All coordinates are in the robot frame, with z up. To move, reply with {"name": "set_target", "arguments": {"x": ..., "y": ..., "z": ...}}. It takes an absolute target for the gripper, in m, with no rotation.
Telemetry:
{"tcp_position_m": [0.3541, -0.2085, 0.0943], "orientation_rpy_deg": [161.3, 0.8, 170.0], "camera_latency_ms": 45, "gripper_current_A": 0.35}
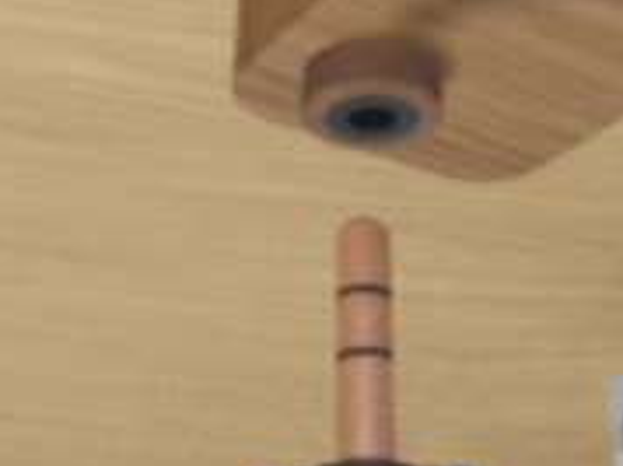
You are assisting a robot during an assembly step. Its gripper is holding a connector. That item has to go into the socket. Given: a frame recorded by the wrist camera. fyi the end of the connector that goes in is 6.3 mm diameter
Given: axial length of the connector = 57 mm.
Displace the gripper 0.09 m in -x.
{"name": "set_target", "arguments": {"x": 0.2641, "y": -0.2085, "z": 0.0943}}
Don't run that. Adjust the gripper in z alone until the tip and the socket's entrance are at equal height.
{"name": "set_target", "arguments": {"x": 0.3541, "y": -0.2085, "z": 0.0757}}
